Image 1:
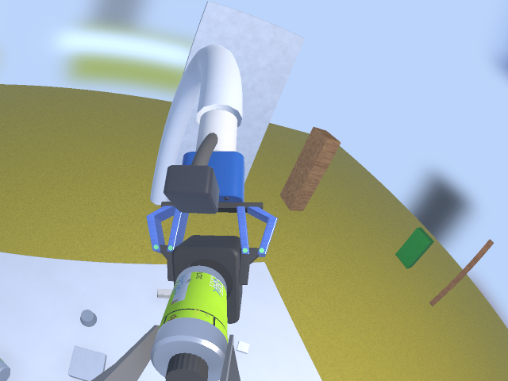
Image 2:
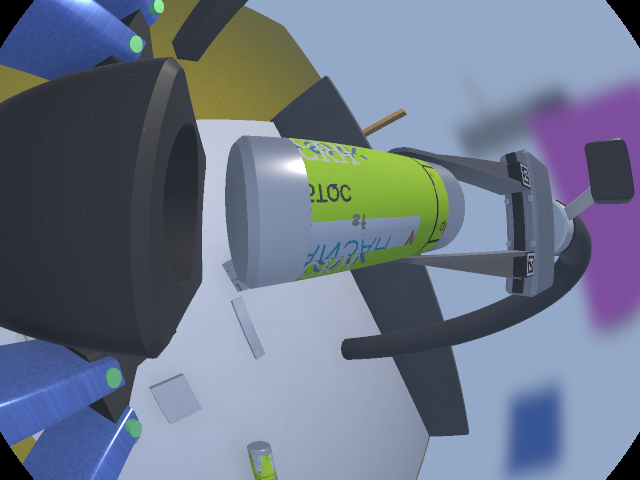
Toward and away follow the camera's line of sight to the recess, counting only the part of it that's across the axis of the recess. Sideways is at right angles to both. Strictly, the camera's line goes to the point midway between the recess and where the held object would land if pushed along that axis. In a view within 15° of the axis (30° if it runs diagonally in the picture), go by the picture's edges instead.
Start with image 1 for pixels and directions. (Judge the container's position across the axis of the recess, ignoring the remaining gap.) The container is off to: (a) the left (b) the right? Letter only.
a
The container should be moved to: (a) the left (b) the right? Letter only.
b
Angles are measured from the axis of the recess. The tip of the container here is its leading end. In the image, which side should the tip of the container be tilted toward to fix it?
Right
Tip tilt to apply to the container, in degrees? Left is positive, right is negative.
-9°
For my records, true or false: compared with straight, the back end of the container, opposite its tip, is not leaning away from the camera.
False
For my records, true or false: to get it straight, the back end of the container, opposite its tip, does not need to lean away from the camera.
True
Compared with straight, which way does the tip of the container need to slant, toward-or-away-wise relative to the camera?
Away from the camera
